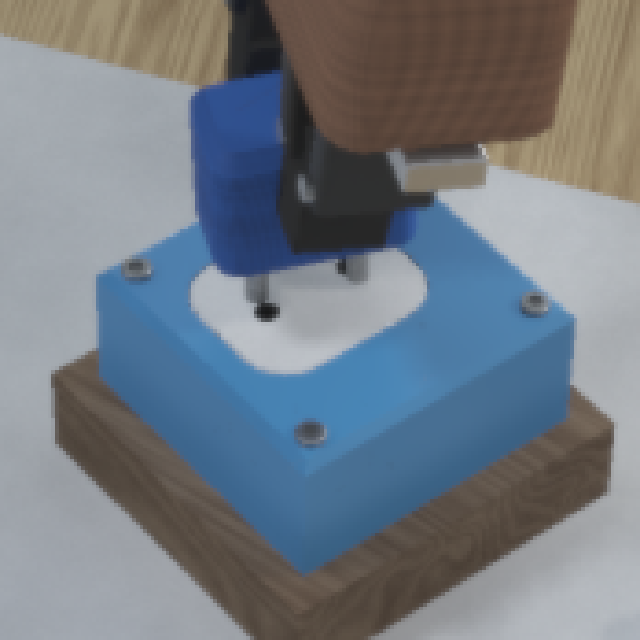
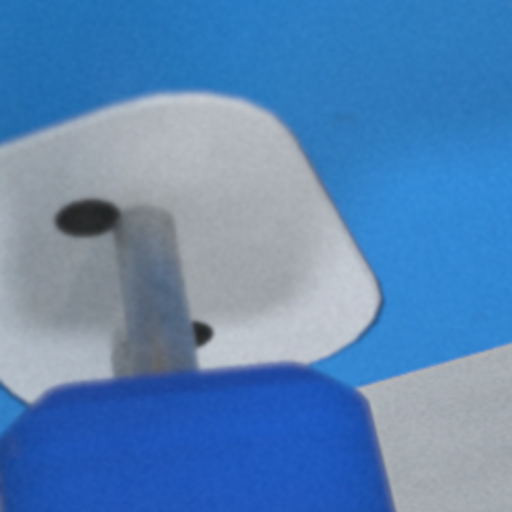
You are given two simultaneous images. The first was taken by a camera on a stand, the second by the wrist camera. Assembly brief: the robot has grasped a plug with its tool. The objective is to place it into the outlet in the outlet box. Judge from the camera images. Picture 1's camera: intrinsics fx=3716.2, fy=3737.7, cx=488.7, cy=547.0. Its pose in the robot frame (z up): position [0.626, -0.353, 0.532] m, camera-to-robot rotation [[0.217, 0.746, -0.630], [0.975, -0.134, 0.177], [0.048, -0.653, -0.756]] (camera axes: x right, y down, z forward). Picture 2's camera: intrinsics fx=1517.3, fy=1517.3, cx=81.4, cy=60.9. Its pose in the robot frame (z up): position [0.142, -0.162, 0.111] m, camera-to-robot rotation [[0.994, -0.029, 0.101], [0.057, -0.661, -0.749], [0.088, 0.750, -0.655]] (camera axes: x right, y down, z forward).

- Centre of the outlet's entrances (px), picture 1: (308, 289)
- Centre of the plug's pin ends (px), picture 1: (307, 287)
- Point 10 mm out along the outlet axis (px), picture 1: (308, 250)
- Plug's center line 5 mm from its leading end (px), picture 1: (306, 268)
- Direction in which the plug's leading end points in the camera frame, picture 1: [-0.02, 0.63, 0.77]
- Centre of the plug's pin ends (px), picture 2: (139, 288)
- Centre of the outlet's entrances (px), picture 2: (138, 280)
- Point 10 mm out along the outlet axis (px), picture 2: (154, 398)
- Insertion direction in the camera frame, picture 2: [-0.09, -0.75, 0.66]
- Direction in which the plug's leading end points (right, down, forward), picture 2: [-0.11, -0.77, 0.63]
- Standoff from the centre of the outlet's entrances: 0.5 mm
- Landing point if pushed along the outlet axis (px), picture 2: (138, 281)
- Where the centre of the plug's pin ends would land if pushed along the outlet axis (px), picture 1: (307, 289)

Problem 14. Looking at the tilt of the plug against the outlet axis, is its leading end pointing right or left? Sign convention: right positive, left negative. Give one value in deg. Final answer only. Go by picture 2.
-1

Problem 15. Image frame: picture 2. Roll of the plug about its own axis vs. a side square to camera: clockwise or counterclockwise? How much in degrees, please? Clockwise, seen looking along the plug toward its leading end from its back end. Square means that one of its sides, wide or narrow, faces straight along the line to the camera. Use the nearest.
Clockwise, 6°

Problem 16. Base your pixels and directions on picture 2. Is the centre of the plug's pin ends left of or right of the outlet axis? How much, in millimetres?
0.0 mm

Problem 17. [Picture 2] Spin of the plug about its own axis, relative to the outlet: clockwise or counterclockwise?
Clockwise

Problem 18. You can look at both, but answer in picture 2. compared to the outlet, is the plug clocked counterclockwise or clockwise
clockwise

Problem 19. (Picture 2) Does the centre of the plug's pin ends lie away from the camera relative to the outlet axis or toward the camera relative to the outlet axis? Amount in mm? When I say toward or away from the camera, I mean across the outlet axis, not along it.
Away, 0.1 mm

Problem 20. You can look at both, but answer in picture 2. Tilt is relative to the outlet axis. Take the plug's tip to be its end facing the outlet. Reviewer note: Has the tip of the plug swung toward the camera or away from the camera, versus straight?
The tip has swung 2° toward the camera.

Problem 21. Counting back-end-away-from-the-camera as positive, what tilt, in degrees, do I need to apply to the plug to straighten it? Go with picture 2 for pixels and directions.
-2 degrees

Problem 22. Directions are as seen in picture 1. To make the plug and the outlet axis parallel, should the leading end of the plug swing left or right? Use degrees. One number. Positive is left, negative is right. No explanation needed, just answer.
2

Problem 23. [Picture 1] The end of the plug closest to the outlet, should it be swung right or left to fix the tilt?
It should be swung left.
